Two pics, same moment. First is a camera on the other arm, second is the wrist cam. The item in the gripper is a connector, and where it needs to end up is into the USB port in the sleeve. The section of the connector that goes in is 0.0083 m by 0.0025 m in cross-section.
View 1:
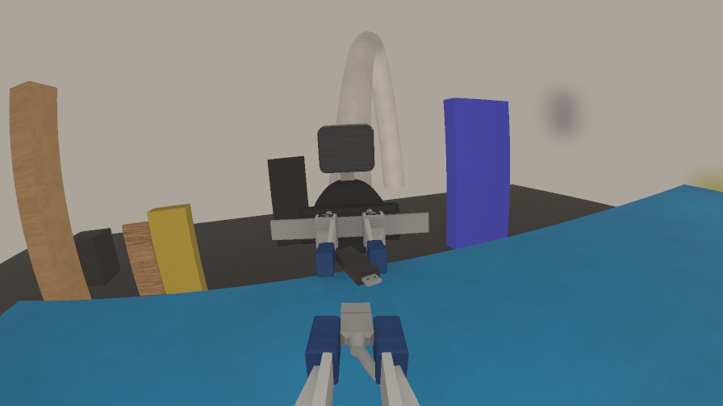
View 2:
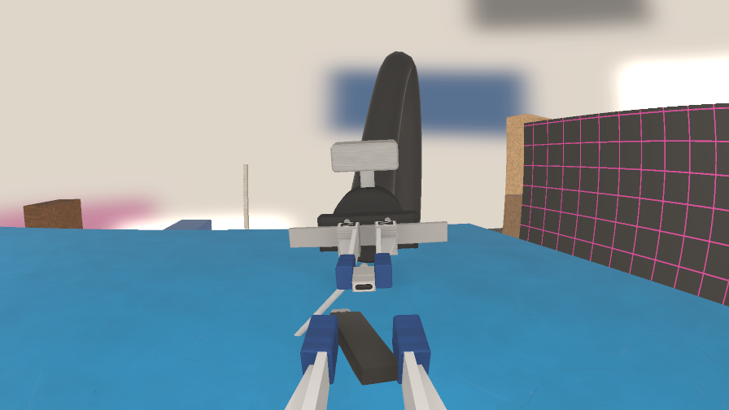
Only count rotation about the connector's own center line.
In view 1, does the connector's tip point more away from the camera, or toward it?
Toward
